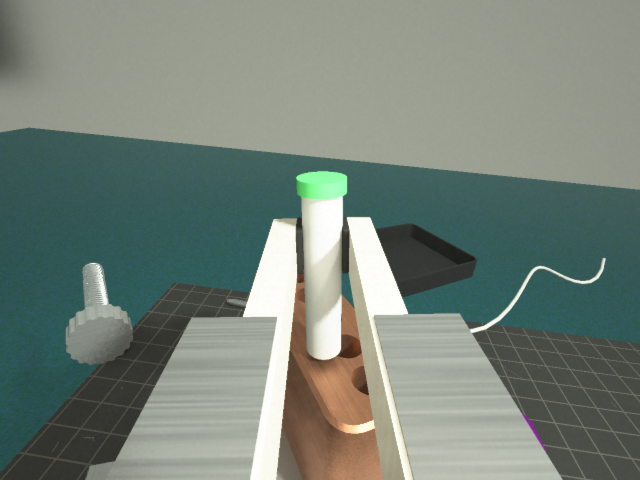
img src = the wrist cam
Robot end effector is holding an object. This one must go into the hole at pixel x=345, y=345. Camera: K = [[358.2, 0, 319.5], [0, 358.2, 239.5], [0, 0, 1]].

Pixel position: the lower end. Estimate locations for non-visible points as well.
(323,349)
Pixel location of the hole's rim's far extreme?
(346,334)
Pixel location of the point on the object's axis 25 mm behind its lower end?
(323,299)
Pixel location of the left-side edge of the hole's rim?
(328,343)
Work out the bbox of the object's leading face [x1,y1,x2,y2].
[308, 339, 339, 359]
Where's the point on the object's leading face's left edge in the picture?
(308,348)
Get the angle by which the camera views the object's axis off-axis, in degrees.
49.4
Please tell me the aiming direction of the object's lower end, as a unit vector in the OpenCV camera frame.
[0.01, 0.92, 0.40]
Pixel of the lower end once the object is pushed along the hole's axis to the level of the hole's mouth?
(323,354)
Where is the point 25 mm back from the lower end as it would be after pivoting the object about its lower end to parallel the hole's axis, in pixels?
(328,301)
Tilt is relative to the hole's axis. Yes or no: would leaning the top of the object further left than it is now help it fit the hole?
no
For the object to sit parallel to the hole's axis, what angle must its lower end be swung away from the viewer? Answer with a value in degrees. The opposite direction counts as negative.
1.2
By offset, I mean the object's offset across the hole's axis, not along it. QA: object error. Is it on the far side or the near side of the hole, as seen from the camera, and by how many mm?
Near side, 7.2 mm
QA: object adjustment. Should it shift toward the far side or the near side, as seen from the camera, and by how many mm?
Far side, 7.2 mm
